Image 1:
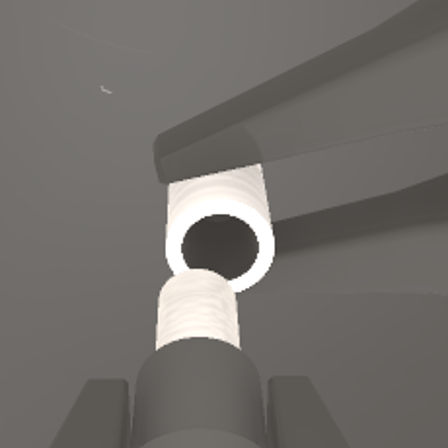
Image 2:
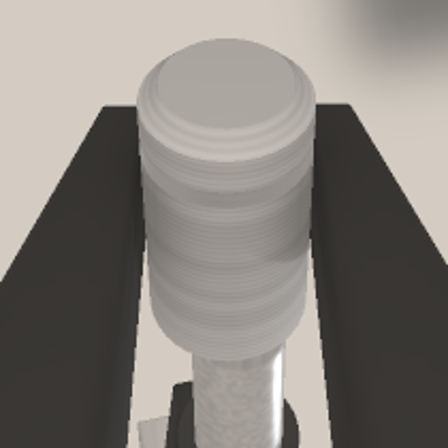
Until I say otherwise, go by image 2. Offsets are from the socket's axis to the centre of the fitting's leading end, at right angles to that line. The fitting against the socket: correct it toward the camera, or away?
toward the camera
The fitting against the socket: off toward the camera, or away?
away
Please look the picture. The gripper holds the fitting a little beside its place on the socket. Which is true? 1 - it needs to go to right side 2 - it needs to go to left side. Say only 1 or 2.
2
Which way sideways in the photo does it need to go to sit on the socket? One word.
left
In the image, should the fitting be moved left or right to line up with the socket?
Left
